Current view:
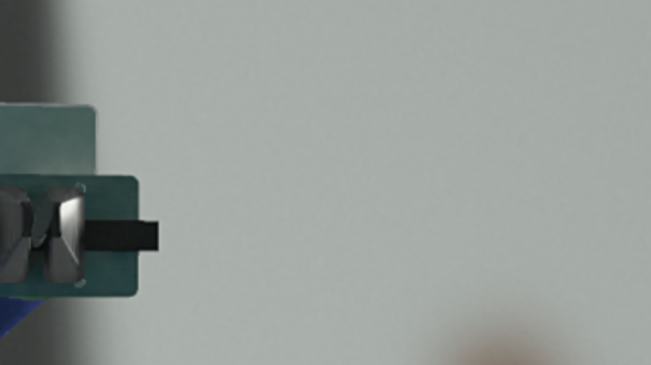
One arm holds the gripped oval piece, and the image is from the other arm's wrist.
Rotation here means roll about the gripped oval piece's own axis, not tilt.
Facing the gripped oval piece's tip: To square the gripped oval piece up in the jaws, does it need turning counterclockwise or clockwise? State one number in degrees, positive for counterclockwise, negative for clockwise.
16
